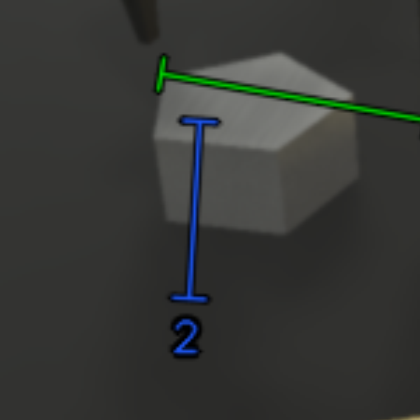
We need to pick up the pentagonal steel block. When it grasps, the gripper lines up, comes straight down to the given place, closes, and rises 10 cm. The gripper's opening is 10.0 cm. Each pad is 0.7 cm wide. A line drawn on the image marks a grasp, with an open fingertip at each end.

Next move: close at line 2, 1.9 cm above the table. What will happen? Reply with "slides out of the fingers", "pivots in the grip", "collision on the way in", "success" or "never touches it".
collision on the way in
